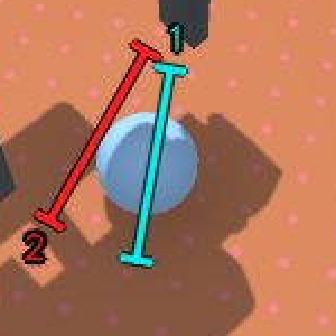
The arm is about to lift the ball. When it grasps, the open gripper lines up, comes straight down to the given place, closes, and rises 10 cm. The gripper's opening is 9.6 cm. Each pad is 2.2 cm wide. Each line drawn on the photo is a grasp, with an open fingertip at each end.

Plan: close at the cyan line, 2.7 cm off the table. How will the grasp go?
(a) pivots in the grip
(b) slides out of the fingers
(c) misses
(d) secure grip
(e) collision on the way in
d
